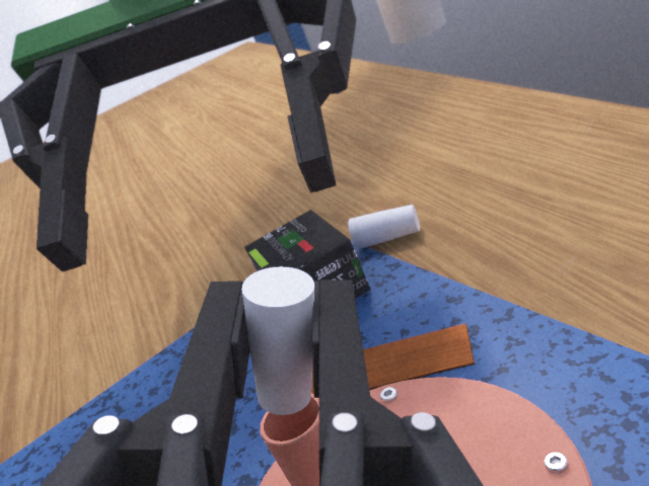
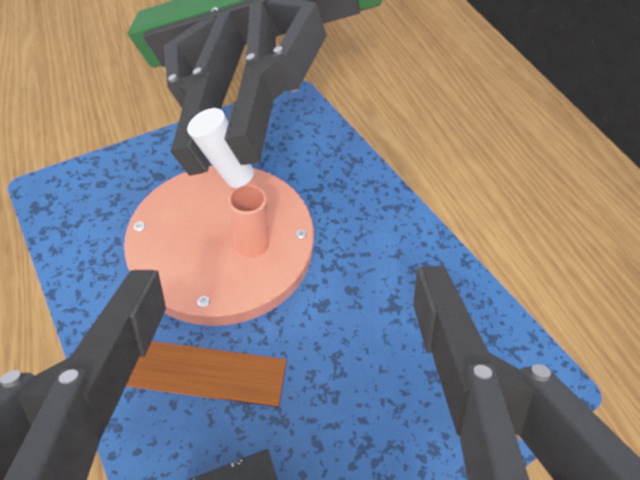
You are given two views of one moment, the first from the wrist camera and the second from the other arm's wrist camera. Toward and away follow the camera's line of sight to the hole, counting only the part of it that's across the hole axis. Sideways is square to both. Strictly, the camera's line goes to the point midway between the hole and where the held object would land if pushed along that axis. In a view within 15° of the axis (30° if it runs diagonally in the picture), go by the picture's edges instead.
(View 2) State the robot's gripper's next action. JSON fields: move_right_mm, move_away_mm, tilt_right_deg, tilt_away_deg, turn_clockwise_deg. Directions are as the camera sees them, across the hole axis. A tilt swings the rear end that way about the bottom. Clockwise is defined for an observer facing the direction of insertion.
{"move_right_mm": 2.3, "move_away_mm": -5.0, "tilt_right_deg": 20, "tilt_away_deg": -5, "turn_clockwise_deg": 0}
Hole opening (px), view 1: (290, 417)
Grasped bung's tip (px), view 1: (284, 395)
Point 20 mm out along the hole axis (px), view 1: (263, 368)
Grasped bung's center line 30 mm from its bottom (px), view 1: (279, 308)
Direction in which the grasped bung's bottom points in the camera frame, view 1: [0.01, 0.87, 0.50]
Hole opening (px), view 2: (247, 198)
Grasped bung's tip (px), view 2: (240, 176)
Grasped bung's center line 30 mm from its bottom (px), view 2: (212, 133)
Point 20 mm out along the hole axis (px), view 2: (244, 172)
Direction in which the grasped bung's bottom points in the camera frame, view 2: [0.30, 0.56, 0.77]
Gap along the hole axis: 12 mm
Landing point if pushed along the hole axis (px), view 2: (242, 191)
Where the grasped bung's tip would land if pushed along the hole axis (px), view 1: (301, 425)
